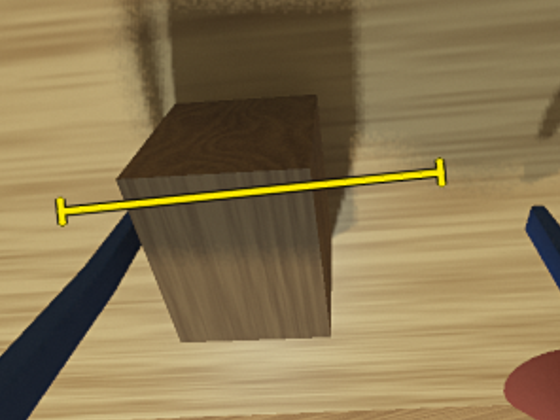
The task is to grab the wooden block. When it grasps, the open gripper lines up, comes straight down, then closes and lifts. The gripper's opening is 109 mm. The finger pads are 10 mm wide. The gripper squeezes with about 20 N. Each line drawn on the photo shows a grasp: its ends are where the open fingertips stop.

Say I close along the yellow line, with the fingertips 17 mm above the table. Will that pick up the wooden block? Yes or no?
Yes
